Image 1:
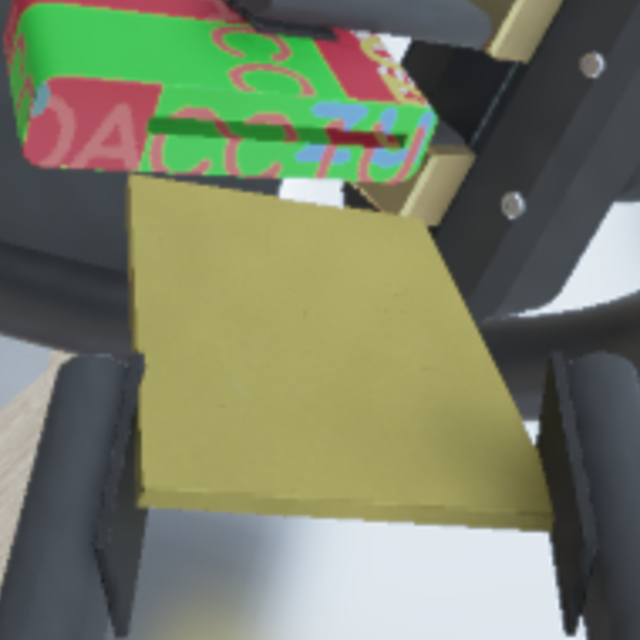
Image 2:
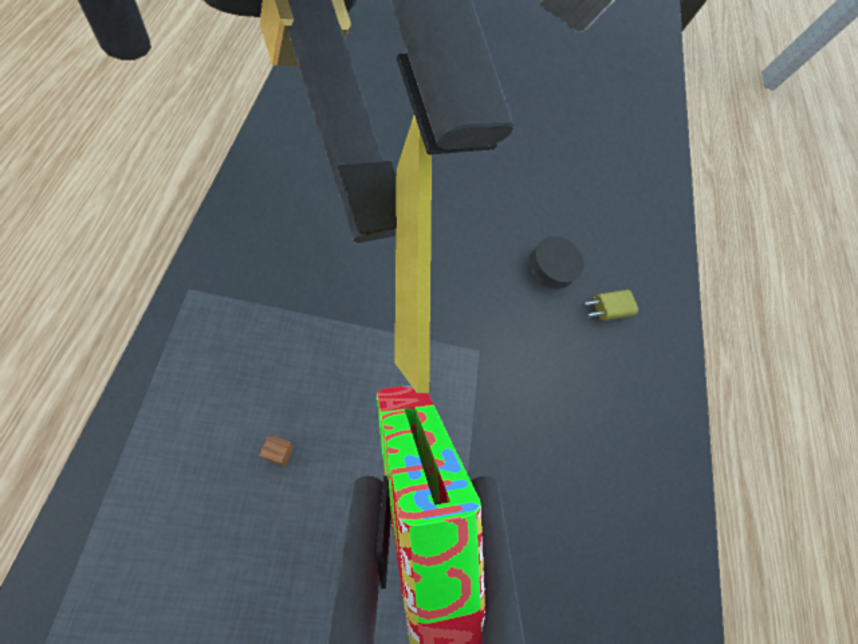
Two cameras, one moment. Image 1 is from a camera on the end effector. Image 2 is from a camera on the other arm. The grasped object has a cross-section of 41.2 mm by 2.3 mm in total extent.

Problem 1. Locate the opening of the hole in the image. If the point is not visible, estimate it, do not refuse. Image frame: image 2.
(422, 445)
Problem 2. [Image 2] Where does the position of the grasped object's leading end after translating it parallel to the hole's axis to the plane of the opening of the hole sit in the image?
(413, 435)
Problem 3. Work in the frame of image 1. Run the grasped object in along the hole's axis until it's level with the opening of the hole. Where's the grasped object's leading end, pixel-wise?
(249, 139)
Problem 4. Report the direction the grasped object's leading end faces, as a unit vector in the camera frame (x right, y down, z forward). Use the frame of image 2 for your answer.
[-0.01, 1.00, 0.02]
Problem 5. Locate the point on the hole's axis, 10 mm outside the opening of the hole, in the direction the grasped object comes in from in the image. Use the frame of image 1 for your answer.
(305, 174)
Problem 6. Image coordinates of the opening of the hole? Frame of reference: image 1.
(284, 133)
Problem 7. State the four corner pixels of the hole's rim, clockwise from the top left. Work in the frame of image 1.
(149, 115), (409, 133), (402, 149), (144, 133)
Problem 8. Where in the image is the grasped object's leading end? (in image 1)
(279, 204)
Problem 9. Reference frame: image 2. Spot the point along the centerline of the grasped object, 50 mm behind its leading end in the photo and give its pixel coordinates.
(410, 154)
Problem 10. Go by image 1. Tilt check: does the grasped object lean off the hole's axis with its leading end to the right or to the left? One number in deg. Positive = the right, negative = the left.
5
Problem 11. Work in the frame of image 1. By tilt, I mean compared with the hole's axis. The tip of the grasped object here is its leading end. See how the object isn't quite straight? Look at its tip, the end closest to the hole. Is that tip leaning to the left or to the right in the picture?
Right
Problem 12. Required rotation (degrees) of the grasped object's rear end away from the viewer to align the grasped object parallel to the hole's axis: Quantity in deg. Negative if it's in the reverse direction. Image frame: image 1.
12
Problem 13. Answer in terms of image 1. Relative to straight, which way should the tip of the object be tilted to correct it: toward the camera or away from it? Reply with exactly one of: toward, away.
toward
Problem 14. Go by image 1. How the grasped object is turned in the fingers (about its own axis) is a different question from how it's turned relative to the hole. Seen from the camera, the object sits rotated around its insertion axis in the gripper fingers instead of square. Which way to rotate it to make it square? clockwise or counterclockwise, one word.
counterclockwise
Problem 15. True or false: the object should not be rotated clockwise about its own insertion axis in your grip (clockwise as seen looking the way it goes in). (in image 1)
True
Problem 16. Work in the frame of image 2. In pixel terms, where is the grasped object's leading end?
(408, 375)
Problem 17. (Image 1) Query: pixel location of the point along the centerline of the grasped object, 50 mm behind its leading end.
(359, 486)
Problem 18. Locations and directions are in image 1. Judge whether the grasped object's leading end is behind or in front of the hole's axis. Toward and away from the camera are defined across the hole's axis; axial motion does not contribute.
In front
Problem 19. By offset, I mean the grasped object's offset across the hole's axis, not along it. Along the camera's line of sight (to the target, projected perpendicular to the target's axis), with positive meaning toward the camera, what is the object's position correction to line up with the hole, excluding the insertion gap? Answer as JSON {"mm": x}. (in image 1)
{"mm": -2}
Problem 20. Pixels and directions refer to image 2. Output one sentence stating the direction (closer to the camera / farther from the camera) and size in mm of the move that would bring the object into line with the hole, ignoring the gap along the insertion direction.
Move it 5 mm closer to the camera.
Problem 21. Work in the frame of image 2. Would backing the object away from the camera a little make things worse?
Yes
